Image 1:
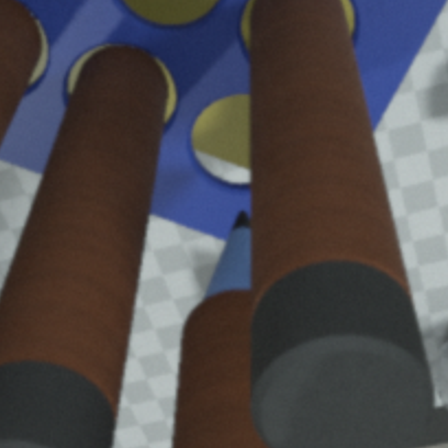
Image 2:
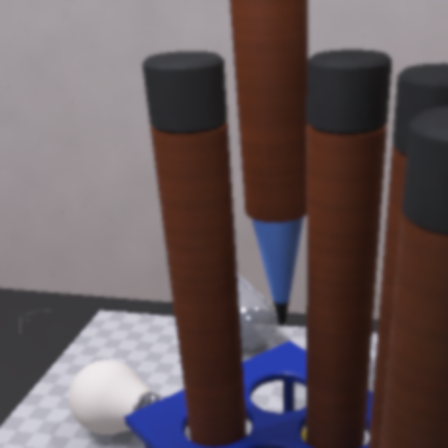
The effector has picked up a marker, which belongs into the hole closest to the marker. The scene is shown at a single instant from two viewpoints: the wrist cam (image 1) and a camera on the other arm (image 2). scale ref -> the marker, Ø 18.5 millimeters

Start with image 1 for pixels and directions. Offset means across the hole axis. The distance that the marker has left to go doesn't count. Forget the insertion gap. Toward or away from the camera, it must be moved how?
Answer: Toward the camera
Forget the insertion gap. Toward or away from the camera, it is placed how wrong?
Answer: Too far away from the camera
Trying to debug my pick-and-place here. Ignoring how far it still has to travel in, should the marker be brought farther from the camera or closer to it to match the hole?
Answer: Closer
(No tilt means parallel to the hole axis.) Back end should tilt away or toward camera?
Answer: away
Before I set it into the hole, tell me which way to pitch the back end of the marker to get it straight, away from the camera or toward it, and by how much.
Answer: Away from the camera by 2°
